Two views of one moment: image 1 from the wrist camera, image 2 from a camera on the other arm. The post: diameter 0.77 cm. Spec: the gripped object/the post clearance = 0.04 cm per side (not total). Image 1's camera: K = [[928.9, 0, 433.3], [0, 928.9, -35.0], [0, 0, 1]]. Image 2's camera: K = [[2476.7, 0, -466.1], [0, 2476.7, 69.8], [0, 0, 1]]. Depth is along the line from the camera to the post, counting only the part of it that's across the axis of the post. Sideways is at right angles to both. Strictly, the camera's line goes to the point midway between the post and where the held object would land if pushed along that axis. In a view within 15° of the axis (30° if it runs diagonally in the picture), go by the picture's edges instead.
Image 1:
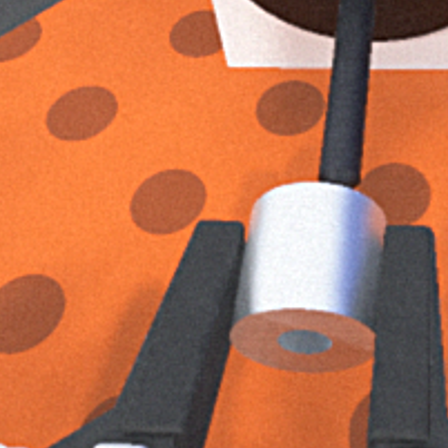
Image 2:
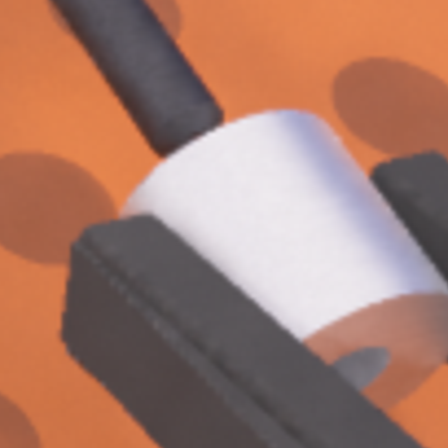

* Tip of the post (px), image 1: (338, 188)
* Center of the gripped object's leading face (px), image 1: (319, 218)
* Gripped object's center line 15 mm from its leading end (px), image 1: (309, 302)
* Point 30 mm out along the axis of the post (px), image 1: (320, 355)
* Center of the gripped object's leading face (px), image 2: (220, 194)
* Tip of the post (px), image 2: (197, 144)
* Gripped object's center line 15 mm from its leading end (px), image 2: (307, 319)
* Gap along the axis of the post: 7.3 mm
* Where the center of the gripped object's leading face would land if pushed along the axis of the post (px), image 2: (181, 136)
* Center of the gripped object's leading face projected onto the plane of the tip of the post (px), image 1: (323, 182)
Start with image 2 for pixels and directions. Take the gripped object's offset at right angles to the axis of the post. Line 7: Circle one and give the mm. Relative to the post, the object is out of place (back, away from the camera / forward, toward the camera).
Forward, toward the camera, 3.0 mm
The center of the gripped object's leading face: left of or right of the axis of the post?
Left
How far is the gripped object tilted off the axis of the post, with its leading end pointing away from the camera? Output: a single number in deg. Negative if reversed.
0.0
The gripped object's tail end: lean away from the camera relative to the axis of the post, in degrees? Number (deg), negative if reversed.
0.0
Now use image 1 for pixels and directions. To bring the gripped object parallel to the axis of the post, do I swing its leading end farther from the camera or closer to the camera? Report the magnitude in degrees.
0.0°
